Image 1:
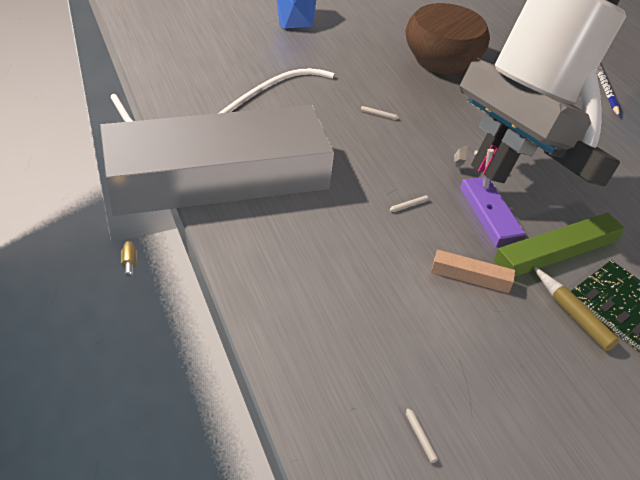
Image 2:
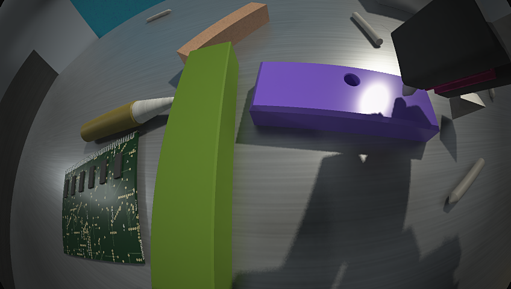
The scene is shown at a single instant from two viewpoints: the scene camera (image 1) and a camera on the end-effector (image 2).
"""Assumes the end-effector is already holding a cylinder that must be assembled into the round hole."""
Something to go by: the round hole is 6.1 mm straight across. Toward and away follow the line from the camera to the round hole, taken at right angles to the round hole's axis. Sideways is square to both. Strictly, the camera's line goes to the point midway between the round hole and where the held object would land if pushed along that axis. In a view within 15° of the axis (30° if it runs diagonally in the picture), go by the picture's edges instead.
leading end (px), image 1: (485, 188)
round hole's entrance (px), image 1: (490, 206)
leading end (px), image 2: (403, 95)
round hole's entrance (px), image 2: (351, 79)
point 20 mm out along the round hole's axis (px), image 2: (364, 34)
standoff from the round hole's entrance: 1.2 mm
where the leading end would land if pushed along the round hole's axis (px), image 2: (402, 96)
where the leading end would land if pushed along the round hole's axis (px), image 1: (485, 189)
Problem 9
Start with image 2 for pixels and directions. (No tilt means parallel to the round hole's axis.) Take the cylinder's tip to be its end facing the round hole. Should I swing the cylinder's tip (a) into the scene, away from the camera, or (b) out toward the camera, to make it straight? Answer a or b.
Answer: a
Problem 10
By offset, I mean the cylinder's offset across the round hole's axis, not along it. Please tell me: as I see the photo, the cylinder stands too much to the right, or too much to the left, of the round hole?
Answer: Too much to the right
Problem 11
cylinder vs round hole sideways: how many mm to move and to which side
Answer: 20.3 mm, left
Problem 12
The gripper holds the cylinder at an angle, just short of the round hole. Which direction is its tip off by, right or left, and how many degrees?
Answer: Left, 7 degrees
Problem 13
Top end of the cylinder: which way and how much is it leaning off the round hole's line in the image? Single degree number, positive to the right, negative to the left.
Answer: 7°
